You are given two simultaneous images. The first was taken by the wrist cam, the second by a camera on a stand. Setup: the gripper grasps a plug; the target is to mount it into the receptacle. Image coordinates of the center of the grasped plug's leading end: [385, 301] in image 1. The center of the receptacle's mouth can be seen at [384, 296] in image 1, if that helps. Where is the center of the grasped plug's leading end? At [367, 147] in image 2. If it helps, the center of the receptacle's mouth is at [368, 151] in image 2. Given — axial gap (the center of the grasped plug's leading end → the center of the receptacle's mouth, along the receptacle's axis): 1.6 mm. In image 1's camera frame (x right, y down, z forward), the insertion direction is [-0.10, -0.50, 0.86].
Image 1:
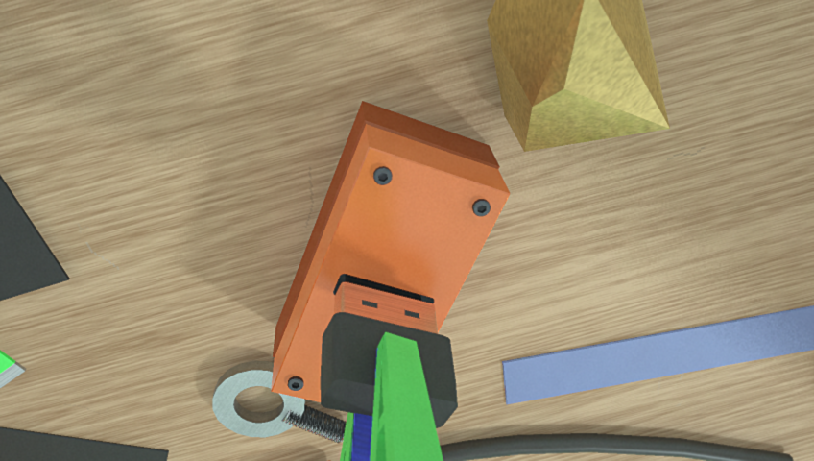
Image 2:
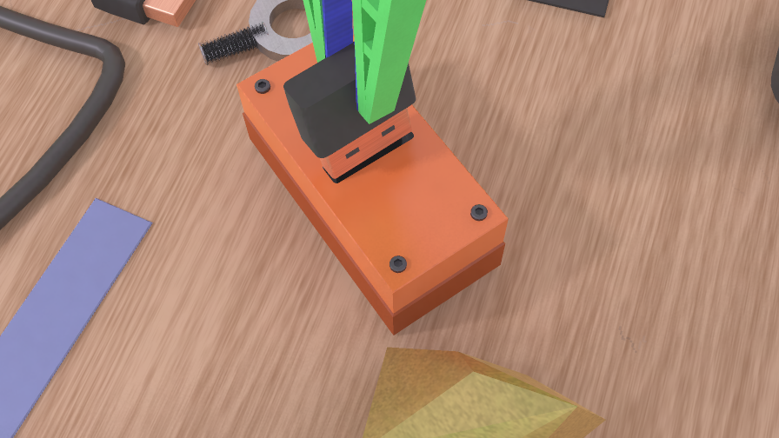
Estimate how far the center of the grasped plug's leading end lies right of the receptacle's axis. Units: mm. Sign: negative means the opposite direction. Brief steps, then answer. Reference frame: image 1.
Leading end at [385, 301], receptacle at [384, 296]
Gap along the axis ≈ 1.6 mm
Pushed straight in, it lands at [384, 297]
Its miss has a component of 0.3 px right
Scale that way ≈ 3.86 px/mm
Offset = 0.3 / 3.86 = 0.1 mm
Final answer: 0.1

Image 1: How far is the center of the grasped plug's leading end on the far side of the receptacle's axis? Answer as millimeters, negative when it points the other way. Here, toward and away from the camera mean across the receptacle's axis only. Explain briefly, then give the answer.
Image 1: leading end at [385, 301], receptacle at [384, 296]
Image 2: leading end at [367, 147], receptacle at [368, 151]
Let g be the gap along the axis, d the offset away from image 1's camera, and s the offset to the right in image 1
s ≈ 0.1 mm
In image 1 it looks 1.1 mm out along the axis: 0.58 g + 0.81 d = 1.1
In image 2 it looks -0.2 mm across the axis (right is positive): -0.84 d - 0.54 s = -0.2
Solving: g = 1.7 mm, d = 0.2 mm
Final answer: 0.2

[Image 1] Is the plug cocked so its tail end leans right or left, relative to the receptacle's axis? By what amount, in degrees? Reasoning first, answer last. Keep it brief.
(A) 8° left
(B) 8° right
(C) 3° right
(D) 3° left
Leading end at [385, 301]
10 mm back along its center line: [386, 331]
If it were straight, that would be at [388, 325]
The difference has a component of 2.2 px left
At about 4.08 px/mm, that's 2.2 / 4.08 = 0.5 mm
Its tail end leans asin(0.5 / 10) = 3° that way, so its leading end points right
Final answer: D

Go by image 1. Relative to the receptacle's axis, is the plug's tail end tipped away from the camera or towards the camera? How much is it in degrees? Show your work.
Leading end at [385, 301]
10 mm back along its center line: [386, 331]
If it were straight, that would be at [388, 325]
The difference has a component of 6.5 px away from the camera
At about 3.23 px/mm, that's 6.5 / 3.23 = 2.0 mm
Its tail end leans asin(2.0 / 10) = 12° that way, so its leading end points towards the camera
Final answer: Away, 12°
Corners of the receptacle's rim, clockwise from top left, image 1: [341, 272], [436, 298], [425, 319], [331, 294]
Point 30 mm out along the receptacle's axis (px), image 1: [393, 375]
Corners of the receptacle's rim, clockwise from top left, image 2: [320, 165], [400, 118], [415, 136], [335, 184]
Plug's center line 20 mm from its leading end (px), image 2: [352, 97]
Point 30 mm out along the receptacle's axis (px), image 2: [364, 86]
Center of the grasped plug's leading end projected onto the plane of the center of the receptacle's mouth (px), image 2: [367, 151]
